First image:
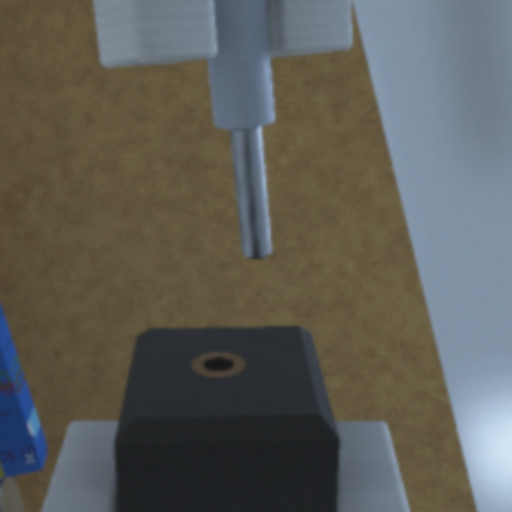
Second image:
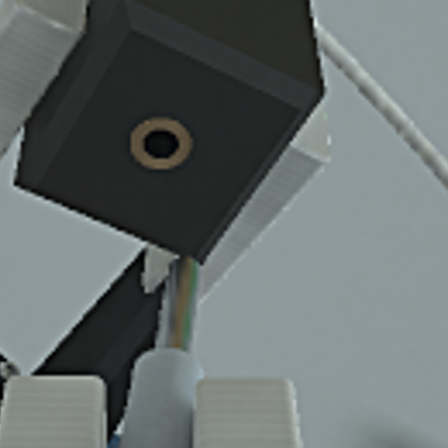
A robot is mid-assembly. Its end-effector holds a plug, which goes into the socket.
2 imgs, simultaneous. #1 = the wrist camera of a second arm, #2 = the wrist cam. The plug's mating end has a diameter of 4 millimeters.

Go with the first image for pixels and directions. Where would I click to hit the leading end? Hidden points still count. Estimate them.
(257, 255)
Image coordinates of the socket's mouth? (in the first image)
(218, 364)
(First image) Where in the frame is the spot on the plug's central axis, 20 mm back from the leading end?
(243, 105)
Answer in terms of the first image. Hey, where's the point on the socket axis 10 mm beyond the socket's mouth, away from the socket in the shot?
(217, 301)
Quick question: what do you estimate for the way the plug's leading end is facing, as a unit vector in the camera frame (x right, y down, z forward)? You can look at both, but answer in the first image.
[0.09, 0.91, 0.41]
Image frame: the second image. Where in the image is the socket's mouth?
(160, 143)
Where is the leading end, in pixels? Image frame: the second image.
(185, 266)
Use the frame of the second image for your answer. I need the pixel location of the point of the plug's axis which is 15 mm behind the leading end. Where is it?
(172, 354)
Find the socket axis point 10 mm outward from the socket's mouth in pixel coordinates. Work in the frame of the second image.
(159, 190)
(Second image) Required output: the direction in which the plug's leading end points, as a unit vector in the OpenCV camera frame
[0.10, -0.57, 0.82]
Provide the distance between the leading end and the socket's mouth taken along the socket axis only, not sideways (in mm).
17.9 mm
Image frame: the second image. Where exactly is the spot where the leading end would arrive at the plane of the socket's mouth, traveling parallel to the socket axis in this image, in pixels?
(185, 178)
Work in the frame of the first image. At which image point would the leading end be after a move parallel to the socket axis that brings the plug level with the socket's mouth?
(256, 374)
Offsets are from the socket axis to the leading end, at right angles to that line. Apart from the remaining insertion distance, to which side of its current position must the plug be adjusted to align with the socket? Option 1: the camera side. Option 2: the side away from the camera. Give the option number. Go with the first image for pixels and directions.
2
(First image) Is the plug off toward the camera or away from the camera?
toward the camera
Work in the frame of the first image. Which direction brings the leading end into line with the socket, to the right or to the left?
Left
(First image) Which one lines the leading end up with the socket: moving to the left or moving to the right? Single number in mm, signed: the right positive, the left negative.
-5.5
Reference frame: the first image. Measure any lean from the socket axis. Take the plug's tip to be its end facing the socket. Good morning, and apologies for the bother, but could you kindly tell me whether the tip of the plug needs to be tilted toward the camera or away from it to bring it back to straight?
Toward
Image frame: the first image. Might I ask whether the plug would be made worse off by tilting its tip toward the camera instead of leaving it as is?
No
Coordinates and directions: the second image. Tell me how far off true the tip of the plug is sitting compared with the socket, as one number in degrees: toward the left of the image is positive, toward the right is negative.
-5.7°
